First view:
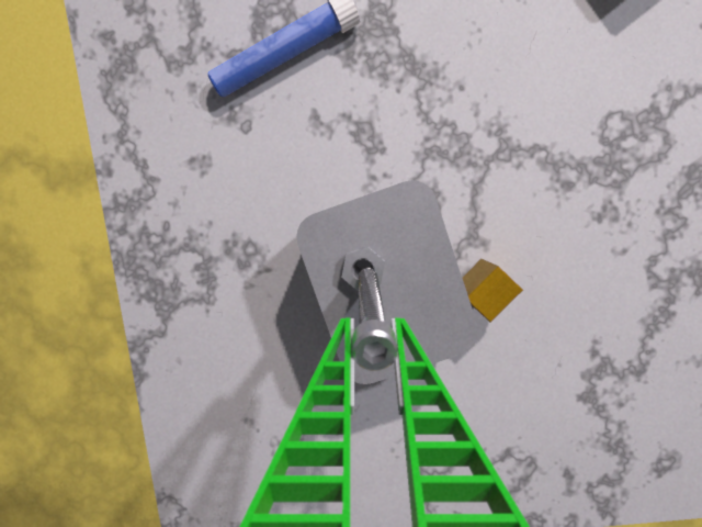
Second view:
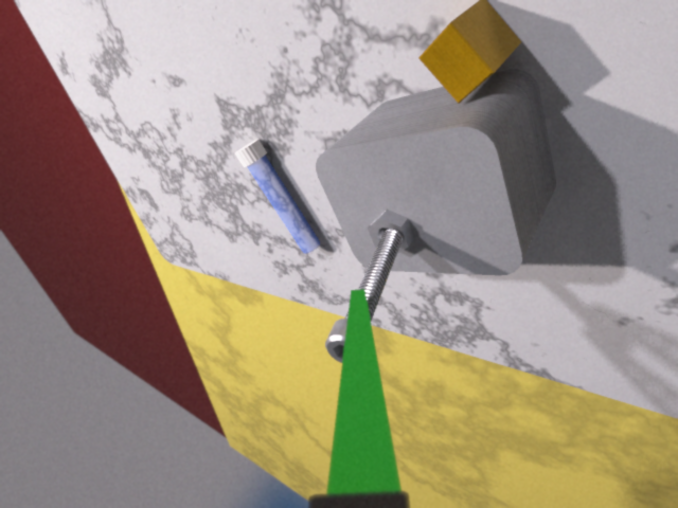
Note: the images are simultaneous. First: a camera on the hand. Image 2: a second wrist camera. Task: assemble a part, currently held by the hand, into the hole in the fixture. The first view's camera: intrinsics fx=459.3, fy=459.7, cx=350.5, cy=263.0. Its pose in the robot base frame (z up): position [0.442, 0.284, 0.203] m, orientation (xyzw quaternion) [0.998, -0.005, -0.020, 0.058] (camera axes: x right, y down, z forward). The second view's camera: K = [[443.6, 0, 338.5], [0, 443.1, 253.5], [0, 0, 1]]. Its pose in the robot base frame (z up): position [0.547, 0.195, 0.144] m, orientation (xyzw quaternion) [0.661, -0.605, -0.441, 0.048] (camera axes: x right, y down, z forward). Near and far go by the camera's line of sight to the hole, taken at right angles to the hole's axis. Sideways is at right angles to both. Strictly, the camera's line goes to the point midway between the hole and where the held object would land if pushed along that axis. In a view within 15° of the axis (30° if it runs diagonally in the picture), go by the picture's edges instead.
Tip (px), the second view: (392, 237)
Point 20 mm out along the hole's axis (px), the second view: (361, 269)
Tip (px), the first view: (367, 277)
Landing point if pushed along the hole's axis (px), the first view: (367, 277)
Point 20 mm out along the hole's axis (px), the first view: (362, 277)

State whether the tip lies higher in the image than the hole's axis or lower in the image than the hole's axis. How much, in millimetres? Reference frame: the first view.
Lower, 2.8 mm

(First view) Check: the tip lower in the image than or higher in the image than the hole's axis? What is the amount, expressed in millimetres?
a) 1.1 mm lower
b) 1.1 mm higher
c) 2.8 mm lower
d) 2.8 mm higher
c

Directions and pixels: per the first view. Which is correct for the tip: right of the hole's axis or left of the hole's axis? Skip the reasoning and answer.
Right
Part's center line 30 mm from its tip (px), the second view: (370, 290)
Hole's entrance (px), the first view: (363, 269)
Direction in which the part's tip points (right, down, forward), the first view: [0.00, -0.33, 0.94]
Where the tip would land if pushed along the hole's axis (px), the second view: (393, 235)

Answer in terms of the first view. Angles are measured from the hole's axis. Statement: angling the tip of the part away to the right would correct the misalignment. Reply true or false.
true
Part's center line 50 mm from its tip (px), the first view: (374, 340)
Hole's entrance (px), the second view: (387, 237)

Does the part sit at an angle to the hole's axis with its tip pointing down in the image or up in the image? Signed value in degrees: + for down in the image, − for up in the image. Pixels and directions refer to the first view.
-13

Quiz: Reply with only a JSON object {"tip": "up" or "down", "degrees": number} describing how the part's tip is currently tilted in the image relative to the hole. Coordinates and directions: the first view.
{"tip": "up", "degrees": 13}
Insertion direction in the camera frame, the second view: [0.53, -0.60, 0.61]
